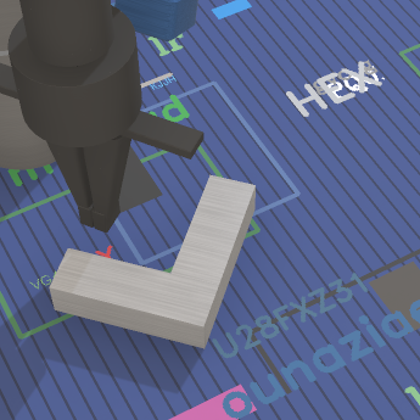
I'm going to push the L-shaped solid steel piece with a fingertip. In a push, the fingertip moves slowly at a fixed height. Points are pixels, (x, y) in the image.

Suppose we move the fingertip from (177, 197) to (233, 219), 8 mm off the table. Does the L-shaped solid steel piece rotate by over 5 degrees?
Yes
